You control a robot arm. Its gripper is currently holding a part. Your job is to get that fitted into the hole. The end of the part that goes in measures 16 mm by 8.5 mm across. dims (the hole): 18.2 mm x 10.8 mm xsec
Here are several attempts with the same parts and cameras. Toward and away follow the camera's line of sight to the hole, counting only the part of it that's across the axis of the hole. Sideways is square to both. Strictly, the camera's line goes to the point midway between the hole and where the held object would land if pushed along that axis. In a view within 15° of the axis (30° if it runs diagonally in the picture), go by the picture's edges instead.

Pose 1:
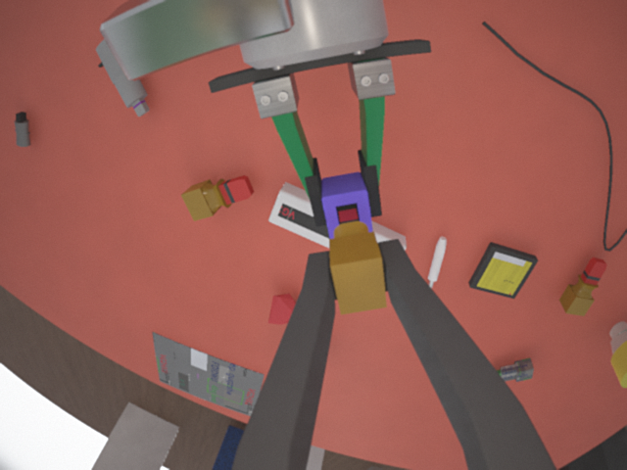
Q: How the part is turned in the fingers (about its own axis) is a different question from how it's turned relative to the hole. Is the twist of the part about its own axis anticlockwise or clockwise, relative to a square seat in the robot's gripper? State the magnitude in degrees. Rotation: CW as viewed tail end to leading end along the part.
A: 0°
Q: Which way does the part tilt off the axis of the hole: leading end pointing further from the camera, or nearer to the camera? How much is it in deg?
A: 0°
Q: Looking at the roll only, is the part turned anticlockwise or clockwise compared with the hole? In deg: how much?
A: 0°

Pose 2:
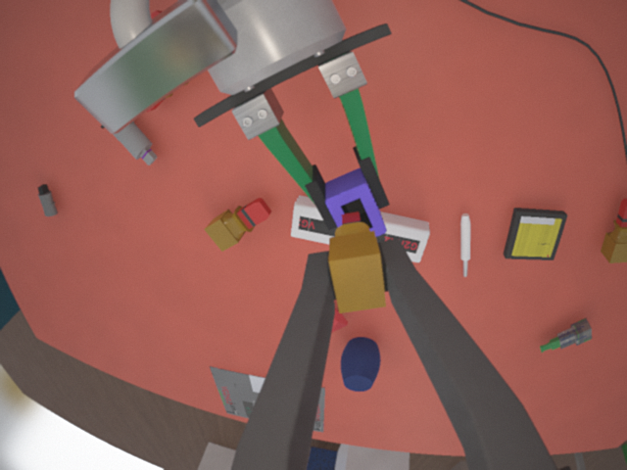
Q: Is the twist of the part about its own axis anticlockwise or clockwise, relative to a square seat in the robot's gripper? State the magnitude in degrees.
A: 0°
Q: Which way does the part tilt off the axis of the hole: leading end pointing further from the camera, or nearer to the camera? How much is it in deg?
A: 2° further
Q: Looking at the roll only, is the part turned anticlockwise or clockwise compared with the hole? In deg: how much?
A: 14° clockwise

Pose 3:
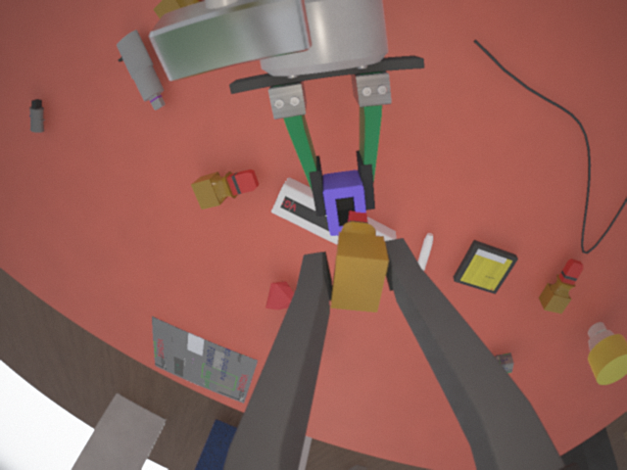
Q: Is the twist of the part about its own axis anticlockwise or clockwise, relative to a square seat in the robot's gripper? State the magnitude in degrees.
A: 16° clockwise
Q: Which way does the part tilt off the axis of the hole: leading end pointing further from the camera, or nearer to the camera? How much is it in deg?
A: 3° further
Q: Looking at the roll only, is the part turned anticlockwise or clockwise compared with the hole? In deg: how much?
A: 13° clockwise

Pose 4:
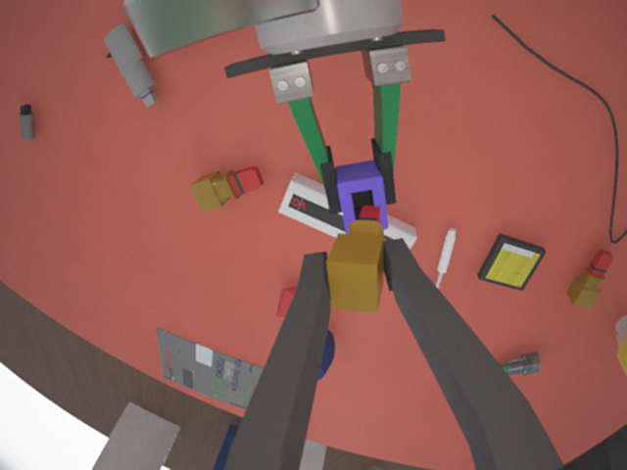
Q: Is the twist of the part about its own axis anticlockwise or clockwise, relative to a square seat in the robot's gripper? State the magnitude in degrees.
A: 5° clockwise
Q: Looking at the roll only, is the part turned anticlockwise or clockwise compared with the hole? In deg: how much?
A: 5° clockwise

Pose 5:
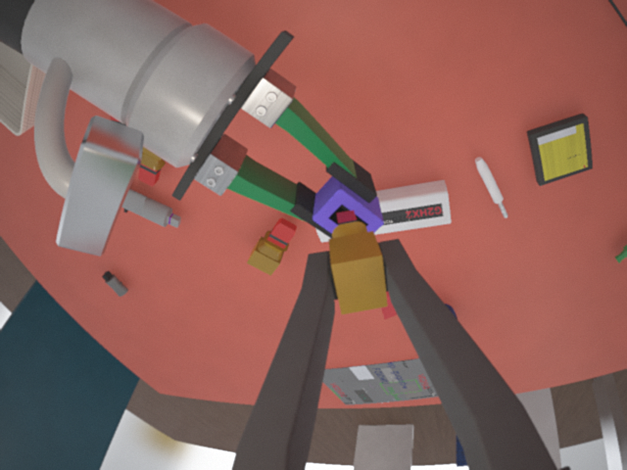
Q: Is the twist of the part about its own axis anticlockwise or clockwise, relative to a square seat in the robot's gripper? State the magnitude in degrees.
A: 0°
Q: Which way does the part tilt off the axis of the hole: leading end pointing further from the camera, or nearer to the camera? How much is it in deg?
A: 5° further
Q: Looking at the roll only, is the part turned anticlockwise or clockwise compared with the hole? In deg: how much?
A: 40° clockwise

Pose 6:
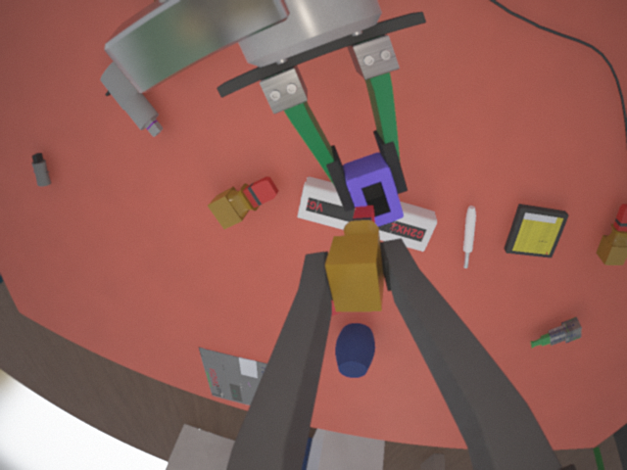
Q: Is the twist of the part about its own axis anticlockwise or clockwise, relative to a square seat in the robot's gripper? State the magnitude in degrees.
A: 0°
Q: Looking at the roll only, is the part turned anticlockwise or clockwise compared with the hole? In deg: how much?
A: 10° clockwise

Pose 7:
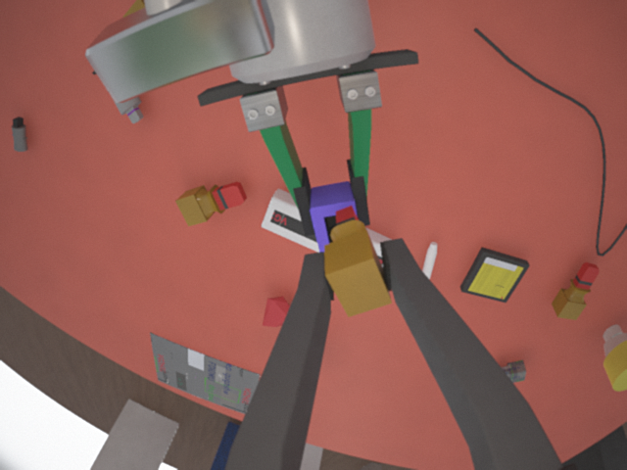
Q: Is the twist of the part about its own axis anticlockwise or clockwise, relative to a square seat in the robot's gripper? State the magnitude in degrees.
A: 13° anticlockwise
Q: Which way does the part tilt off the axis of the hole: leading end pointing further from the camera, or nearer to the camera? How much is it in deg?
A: 2° nearer
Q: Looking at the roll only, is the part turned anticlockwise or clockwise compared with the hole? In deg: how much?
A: 13° anticlockwise
